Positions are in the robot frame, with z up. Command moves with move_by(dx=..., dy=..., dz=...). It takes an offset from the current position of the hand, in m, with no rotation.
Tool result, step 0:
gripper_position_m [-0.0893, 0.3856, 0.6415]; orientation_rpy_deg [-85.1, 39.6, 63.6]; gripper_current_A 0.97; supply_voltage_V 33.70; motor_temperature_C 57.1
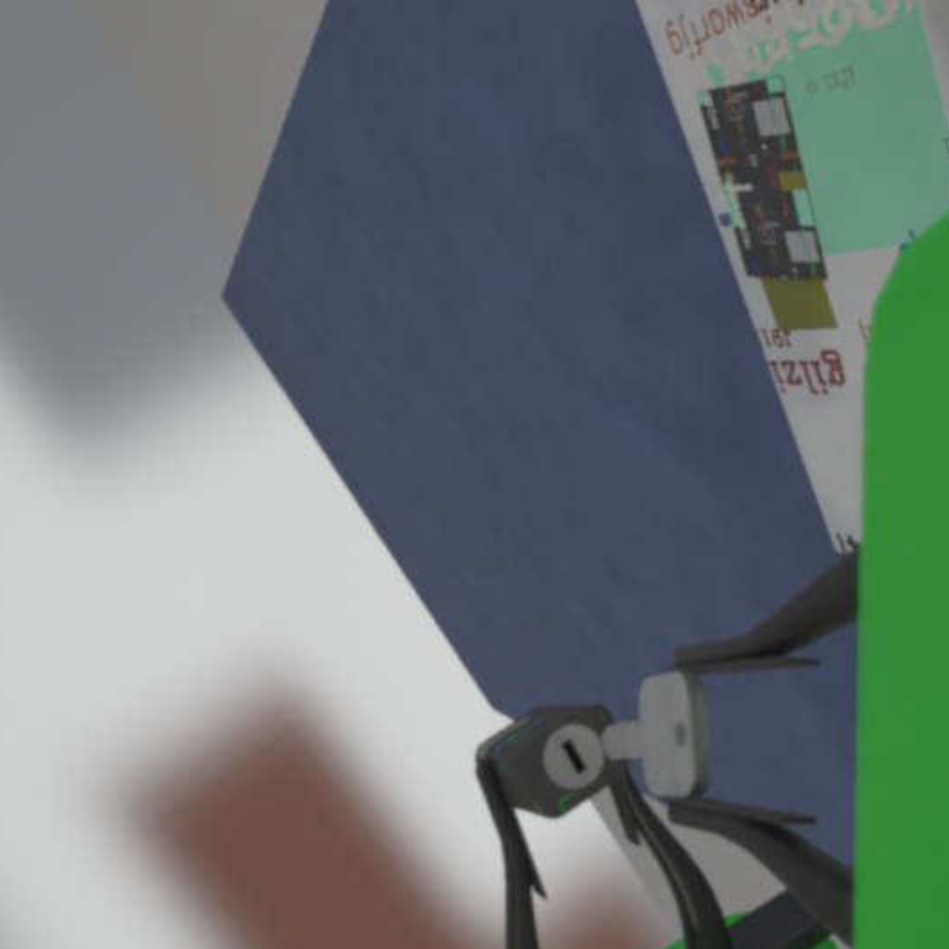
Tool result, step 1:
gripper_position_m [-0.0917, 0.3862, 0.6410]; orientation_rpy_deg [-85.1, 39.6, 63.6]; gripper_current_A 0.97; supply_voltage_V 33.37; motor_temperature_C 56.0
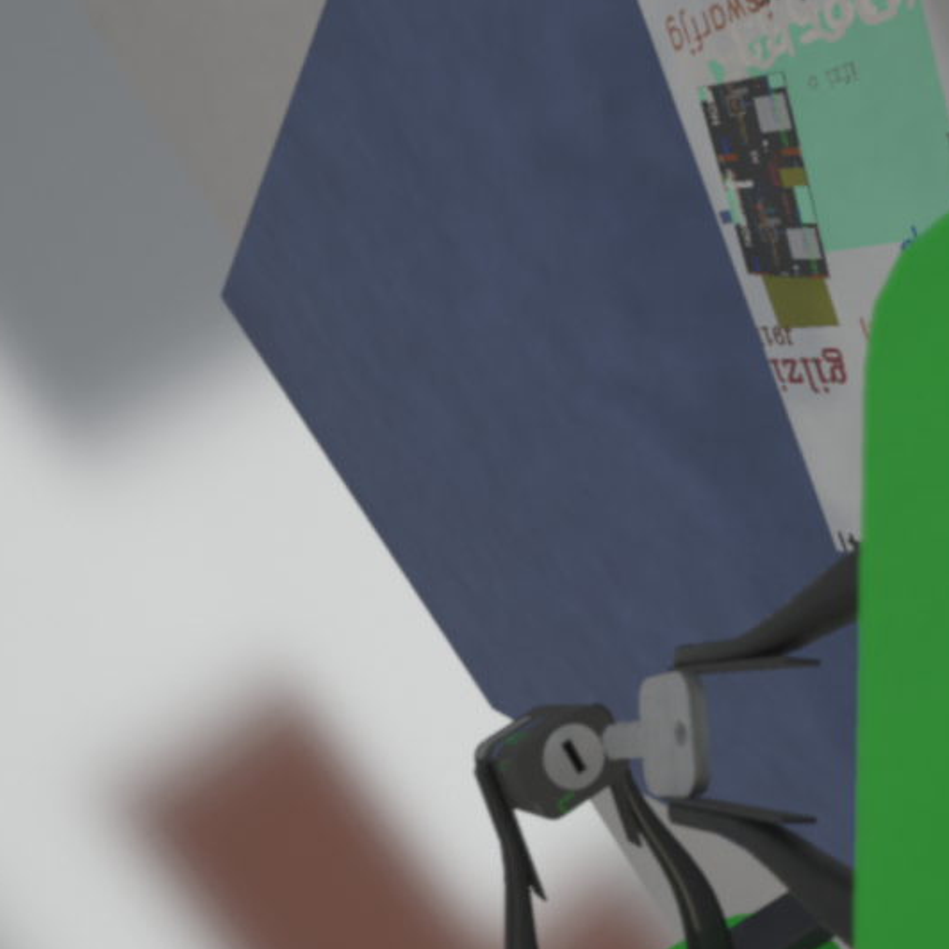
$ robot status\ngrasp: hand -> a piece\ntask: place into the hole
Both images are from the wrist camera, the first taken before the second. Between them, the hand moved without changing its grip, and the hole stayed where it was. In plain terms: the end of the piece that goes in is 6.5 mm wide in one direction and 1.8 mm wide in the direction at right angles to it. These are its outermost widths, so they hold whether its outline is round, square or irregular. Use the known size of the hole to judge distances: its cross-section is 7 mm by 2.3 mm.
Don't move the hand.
move_by(dx=0.0000, dy=0.0000, dz=0.0000)
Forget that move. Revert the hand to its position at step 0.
move_by(dx=0.0024, dy=-0.0006, dz=0.0005)
